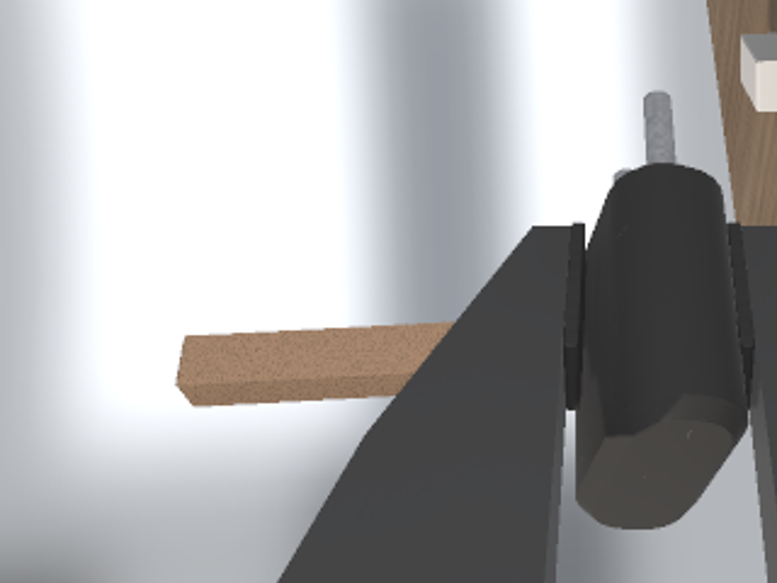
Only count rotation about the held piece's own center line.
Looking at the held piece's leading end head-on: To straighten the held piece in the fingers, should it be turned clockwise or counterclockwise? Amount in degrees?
clockwise, 15 deg
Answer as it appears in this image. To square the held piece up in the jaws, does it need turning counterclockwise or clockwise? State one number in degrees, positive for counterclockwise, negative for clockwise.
+15
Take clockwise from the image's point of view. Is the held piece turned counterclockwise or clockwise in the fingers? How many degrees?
clockwise, 15 deg
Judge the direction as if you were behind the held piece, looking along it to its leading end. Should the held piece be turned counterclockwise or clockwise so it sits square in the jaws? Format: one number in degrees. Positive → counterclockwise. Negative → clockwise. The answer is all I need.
+15
